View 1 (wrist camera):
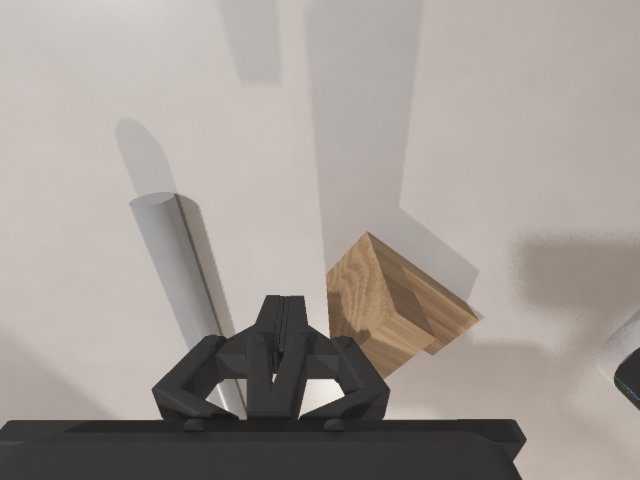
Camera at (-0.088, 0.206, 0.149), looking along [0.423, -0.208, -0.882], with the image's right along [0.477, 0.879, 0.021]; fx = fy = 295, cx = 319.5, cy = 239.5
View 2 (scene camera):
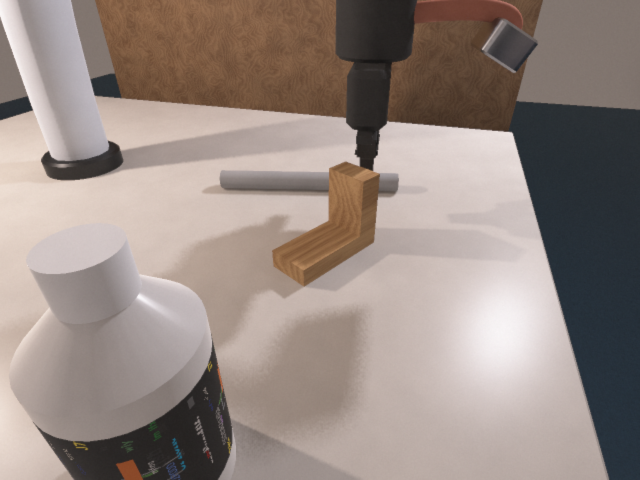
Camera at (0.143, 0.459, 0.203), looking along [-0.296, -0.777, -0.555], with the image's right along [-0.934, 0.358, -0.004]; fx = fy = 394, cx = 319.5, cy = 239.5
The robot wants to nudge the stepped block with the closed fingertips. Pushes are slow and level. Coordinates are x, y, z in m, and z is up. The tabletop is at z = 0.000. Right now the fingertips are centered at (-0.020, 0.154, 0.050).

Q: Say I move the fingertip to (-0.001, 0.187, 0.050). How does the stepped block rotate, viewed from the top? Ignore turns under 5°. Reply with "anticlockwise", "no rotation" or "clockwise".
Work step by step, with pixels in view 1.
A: The push goes from (285, 306) to (372, 306).
In view 1, it goes mostly right.
The center of mass is at (390, 302). Projected to the push's height, it's at (404, 340).
The push's line passes above the center of mass.
Pushing right, above the center of mass, turns it clockwise.
Answer: clockwise
